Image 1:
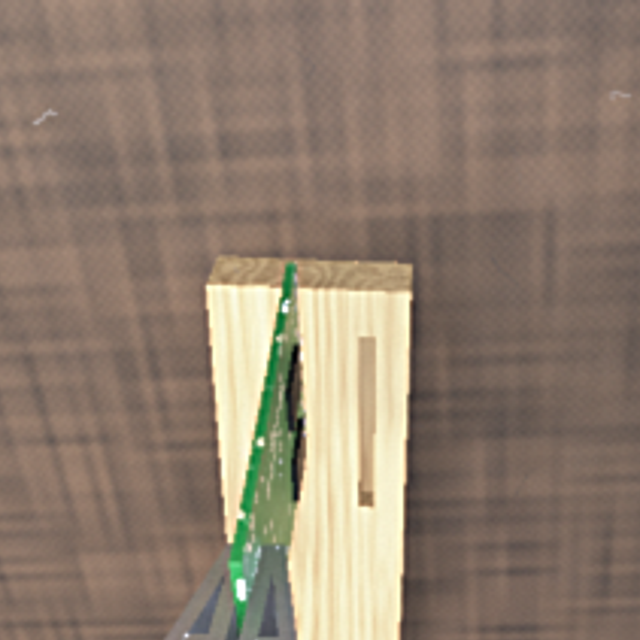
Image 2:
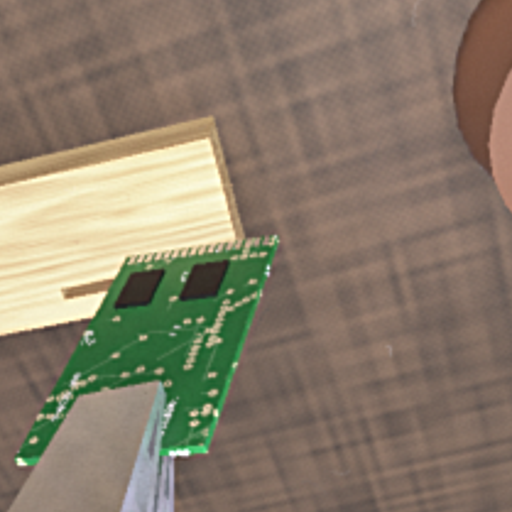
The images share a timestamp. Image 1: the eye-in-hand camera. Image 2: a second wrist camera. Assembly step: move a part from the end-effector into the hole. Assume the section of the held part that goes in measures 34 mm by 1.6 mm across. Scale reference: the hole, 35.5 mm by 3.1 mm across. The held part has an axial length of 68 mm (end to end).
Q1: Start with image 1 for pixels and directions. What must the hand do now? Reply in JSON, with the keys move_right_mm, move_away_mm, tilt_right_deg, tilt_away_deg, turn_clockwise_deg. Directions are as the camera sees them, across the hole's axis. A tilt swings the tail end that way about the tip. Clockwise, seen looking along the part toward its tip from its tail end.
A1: {"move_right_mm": 14.4, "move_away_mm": 18.5, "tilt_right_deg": -2, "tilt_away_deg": -9, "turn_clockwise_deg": 1}
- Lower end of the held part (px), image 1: (297, 353)
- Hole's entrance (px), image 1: (367, 426)
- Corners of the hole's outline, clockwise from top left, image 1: (359, 336), (376, 336), (374, 507), (358, 506)
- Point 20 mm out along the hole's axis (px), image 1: (359, 481)
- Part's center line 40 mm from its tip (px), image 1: (271, 514)
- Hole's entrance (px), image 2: (133, 279)
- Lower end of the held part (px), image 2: (201, 248)
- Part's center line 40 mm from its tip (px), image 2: (152, 357)
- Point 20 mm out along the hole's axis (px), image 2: (121, 324)
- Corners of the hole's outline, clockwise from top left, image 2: (60, 288), (204, 258), (207, 270), (64, 300)
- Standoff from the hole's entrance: 14 mm
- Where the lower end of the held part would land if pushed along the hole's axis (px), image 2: (206, 218)
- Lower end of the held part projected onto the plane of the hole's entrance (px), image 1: (306, 318)
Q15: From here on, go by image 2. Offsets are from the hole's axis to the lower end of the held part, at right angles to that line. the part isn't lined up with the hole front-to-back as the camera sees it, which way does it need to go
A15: back, away from the camera
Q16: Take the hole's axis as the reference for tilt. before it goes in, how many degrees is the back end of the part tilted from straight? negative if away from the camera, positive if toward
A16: -4°
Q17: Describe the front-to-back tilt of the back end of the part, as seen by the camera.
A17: Leaning away from the camera
